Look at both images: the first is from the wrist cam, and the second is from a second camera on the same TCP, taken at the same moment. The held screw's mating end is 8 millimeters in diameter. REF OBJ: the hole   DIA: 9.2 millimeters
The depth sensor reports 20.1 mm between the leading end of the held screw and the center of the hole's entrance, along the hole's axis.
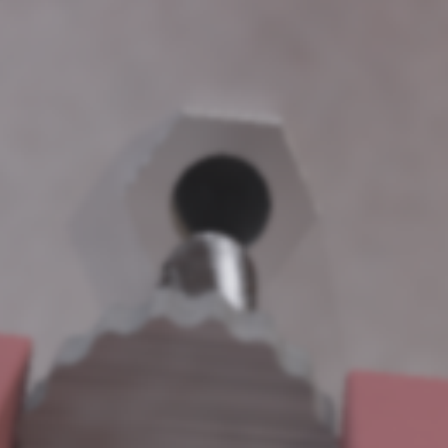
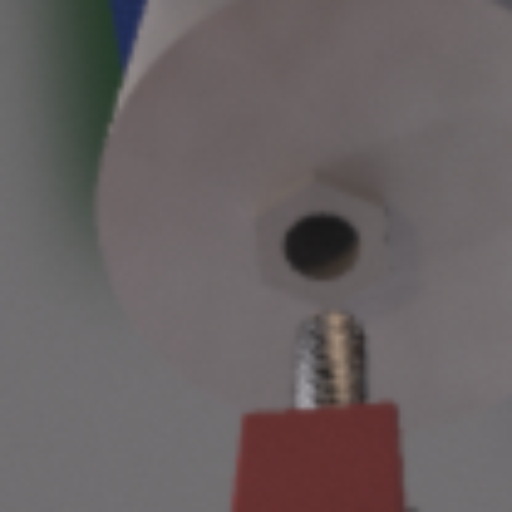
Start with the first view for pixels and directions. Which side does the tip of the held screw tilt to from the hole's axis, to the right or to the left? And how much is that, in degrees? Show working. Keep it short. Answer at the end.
Tip at [208, 283]
30 mm back along its center line: [184, 422]
If it were straight, that would be at [182, 422]
The difference has a component of 1.6 px to the right
At about 16.08 px/mm, that's 1.6 / 16.08 = 0.1 mm
Its tail end leans asin(0.1 / 30) = 0° that way
Final answer: 0 degrees
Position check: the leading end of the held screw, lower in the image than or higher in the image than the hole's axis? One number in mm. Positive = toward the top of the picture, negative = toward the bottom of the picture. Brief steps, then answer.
Tip at [208, 283], hole at [220, 206]
Gap along the axis ≈ 20.1 mm
Pushed straight in, it lands at [220, 218]
Its miss has a component of 12.7 px toward the bottom of the picture
Scale that way ≈ 11.42 px/mm
Offset = 12.7 / 11.42 = 1.1 mm
Final answer: -1.1
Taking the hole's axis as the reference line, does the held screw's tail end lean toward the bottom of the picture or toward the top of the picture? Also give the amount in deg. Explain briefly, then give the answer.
Tip at [208, 283]
30 mm back along its center line: [184, 422]
If it were straight, that would be at [182, 422]
The difference has a component of 0.1 px toward the bottom of the picture
At about 16.6 px/mm, that's 0.1 / 16.6 = 0.0 mm
Its tail end leans asin(0.0 / 30) = 0° that way
Final answer: 0 degrees
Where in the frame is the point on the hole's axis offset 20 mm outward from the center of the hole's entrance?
[208, 268]
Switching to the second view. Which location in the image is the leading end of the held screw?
[330, 340]
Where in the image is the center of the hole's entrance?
[322, 247]
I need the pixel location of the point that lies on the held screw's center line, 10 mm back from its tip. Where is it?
[330, 395]
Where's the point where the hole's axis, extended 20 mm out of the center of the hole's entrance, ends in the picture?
[320, 341]
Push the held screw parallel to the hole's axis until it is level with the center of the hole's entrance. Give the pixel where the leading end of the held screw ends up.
[331, 245]
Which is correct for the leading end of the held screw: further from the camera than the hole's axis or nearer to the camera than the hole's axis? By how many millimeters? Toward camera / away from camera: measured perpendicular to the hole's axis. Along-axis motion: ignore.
nearer, 0.2 mm
